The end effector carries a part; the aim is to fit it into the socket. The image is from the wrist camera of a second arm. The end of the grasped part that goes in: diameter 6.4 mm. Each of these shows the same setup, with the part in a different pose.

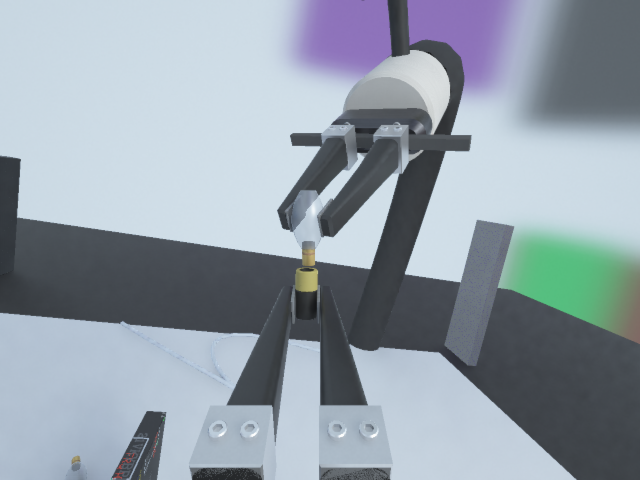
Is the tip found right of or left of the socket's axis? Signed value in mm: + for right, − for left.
0.9
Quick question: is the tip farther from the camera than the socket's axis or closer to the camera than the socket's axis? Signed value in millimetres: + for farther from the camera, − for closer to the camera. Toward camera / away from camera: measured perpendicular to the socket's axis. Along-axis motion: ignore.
4.0
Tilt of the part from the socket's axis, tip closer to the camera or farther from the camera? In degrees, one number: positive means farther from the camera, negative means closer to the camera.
2
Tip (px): (308, 264)
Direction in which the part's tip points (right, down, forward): [0.00, 0.98, 0.18]

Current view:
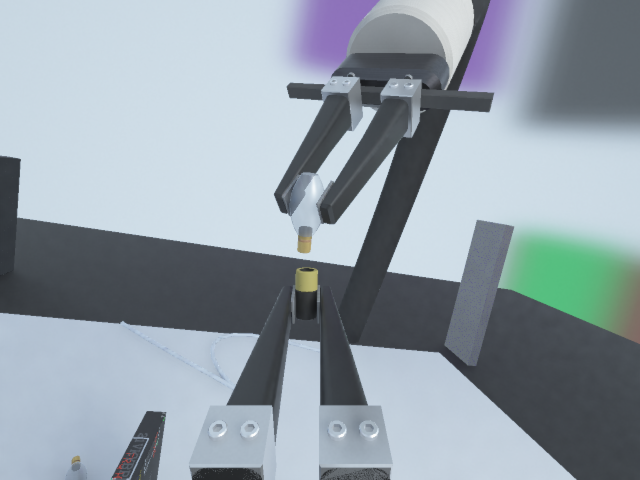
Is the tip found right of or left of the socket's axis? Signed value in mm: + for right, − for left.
-1.6
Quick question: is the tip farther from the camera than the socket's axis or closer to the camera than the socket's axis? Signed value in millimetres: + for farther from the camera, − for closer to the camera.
-2.5
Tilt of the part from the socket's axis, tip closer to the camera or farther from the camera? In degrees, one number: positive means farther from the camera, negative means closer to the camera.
12
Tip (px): (303, 250)
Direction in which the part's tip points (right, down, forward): [-0.09, 0.94, 0.34]
